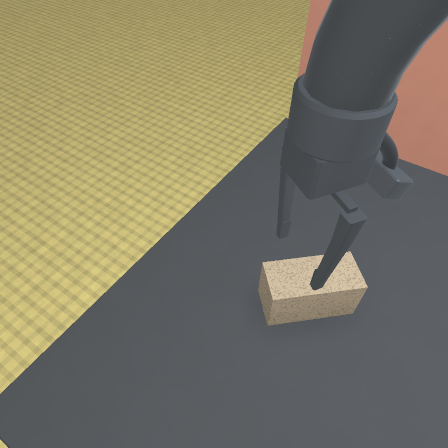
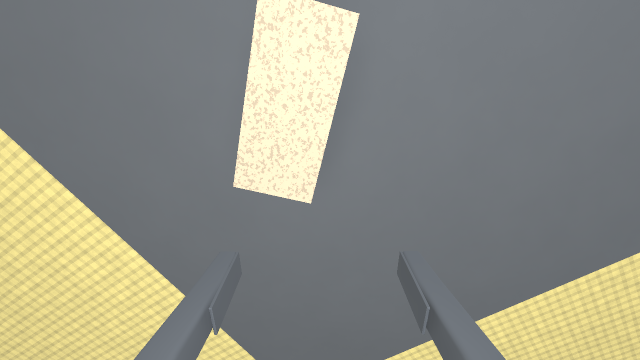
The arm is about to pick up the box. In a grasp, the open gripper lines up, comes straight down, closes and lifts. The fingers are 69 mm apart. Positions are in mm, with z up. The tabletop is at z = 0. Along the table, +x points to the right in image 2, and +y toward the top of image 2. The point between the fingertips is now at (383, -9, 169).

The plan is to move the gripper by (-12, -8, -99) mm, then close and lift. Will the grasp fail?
Yes

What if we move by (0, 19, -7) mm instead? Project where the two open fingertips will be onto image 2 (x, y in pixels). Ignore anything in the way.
(240, 215) and (398, 215)

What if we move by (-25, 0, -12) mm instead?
(196, 246) and (339, 245)

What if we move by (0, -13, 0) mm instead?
(243, 286) and (394, 285)

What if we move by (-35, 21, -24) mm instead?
(179, 196) and (317, 196)

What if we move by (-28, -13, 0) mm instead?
(182, 286) and (334, 285)

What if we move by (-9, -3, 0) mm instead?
(221, 267) and (377, 267)

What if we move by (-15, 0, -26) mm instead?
(227, 230) and (356, 229)
